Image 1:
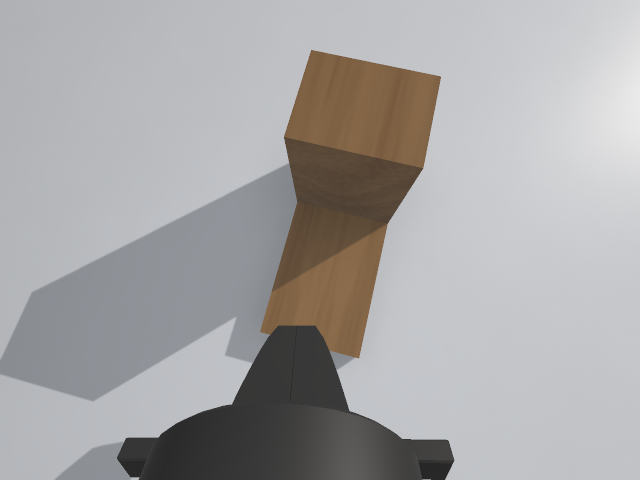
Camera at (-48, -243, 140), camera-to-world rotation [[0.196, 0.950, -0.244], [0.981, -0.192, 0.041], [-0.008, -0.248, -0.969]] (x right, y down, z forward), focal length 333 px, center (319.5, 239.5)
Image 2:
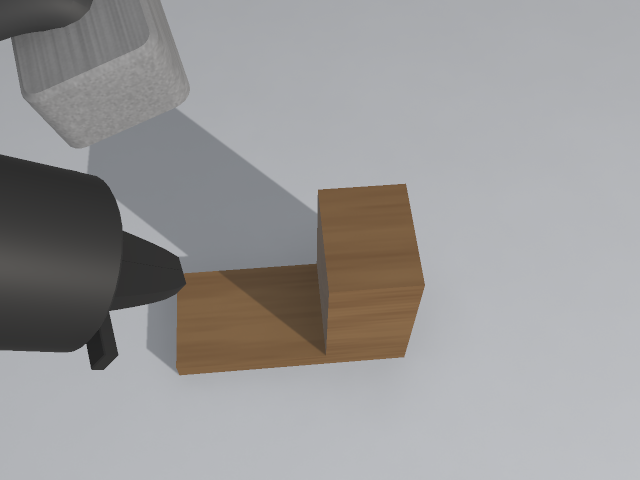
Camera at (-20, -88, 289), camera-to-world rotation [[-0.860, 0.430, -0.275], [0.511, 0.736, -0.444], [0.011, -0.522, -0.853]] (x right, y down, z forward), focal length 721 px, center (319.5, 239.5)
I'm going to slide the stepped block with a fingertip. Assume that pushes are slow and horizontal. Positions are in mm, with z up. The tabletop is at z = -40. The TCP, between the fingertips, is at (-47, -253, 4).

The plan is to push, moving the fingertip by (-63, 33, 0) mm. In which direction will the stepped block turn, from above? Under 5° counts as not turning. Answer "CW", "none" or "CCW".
none
